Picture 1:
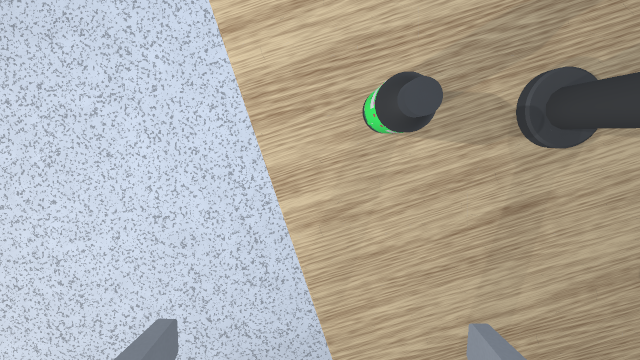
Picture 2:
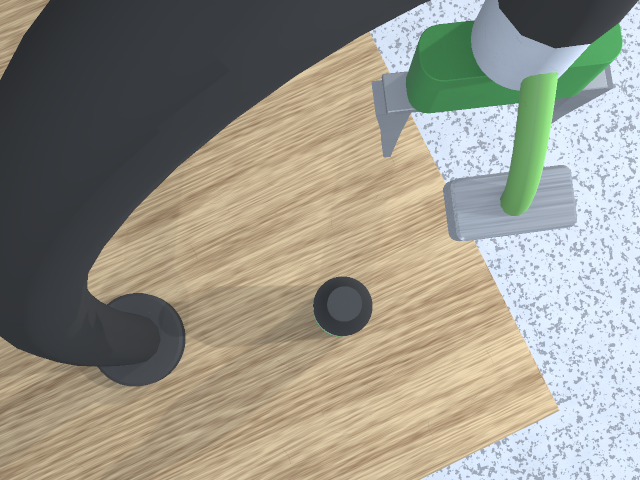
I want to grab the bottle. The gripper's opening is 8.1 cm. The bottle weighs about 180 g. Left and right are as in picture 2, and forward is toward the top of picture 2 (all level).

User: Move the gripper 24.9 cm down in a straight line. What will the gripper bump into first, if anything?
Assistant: Nothing
